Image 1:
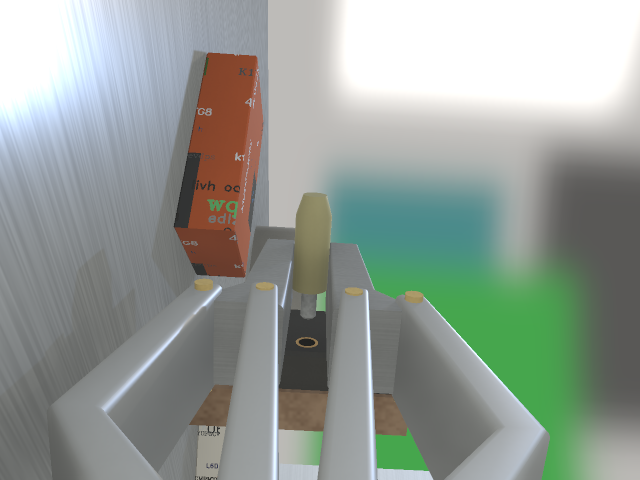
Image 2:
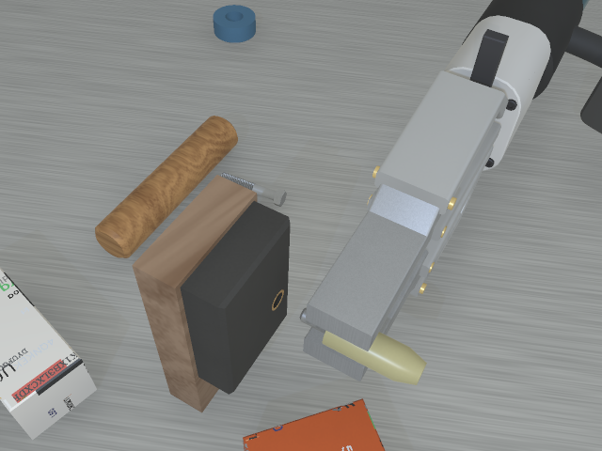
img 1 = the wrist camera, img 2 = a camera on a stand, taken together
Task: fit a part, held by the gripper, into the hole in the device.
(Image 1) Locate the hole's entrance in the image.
(306,342)
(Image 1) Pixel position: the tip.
(307,317)
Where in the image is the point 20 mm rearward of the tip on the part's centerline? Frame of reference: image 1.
(311,263)
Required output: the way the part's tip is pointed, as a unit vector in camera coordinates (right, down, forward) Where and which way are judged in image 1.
[-0.06, 0.96, 0.26]
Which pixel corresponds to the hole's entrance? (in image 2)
(277,300)
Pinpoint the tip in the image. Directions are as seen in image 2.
(302,313)
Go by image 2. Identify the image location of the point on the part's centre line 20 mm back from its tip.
(354,339)
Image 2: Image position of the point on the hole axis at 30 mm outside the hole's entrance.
(355,339)
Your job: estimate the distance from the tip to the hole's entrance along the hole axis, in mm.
9.9
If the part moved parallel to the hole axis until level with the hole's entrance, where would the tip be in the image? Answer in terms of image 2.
(277,300)
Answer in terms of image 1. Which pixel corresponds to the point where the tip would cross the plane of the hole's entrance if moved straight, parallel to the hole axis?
(306,342)
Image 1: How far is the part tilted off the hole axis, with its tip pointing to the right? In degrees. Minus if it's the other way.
0
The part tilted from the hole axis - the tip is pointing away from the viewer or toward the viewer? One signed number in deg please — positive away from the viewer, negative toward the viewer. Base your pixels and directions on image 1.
0
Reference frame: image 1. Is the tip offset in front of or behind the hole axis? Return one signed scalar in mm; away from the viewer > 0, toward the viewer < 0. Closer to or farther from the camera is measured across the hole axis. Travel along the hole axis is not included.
0.0
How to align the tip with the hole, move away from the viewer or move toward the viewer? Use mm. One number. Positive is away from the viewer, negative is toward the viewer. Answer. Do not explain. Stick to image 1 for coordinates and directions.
0.0
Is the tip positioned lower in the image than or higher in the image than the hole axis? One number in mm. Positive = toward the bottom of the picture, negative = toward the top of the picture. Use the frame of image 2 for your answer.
0.1
